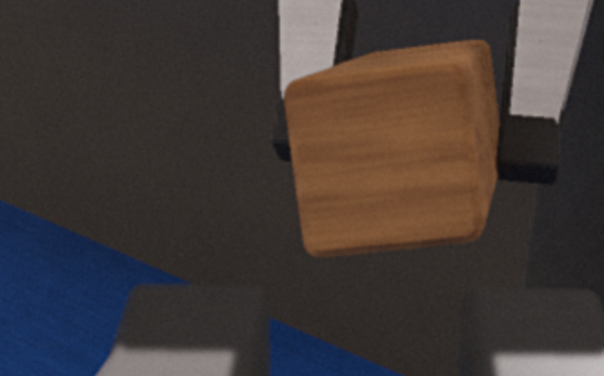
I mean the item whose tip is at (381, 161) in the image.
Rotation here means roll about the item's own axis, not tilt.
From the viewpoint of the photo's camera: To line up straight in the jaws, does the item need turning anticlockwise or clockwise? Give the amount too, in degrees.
Clockwise, 11.5°
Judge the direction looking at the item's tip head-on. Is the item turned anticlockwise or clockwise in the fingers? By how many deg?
Anticlockwise, 11.5°
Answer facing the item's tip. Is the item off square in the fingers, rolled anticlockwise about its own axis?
Yes
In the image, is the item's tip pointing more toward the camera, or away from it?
Toward
